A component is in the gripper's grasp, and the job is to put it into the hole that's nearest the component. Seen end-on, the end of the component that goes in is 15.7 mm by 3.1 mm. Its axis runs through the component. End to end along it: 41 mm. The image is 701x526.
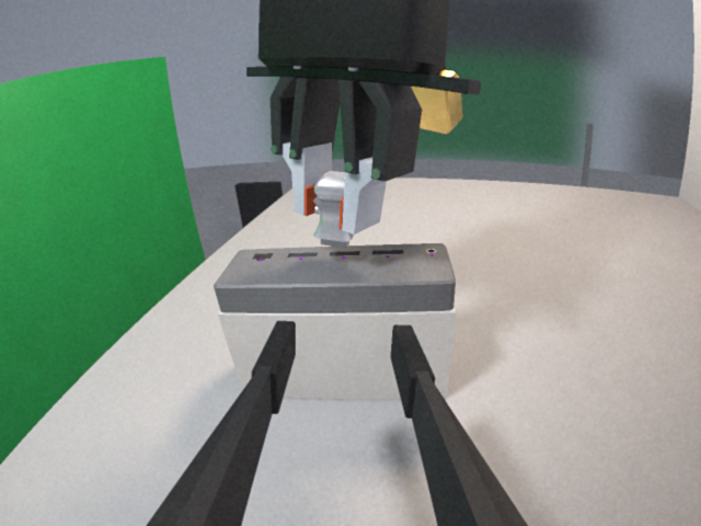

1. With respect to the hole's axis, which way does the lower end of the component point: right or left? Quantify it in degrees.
7° left

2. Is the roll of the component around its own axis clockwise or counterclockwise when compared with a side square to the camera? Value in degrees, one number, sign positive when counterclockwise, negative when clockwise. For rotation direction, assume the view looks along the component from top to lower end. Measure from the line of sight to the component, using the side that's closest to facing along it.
-13

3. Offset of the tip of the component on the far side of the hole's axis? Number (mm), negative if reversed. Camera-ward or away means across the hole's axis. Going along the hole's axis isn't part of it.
-6.3

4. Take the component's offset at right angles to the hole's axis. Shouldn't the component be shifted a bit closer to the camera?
No

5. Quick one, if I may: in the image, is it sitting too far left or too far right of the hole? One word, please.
left

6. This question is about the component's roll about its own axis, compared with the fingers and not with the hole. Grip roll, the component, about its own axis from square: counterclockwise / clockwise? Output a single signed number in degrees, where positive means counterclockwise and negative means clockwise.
27

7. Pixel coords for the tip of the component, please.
(334, 245)

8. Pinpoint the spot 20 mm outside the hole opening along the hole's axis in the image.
(341, 221)

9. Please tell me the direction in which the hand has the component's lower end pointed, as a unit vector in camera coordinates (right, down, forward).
[-0.05, 0.87, 0.49]

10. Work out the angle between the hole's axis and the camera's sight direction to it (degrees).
64

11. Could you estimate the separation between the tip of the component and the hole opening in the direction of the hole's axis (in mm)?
8.8

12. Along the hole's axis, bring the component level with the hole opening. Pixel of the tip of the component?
(336, 259)

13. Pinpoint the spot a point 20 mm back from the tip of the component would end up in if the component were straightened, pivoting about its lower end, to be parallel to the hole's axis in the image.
(331, 211)

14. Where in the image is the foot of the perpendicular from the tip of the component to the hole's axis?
(343, 239)
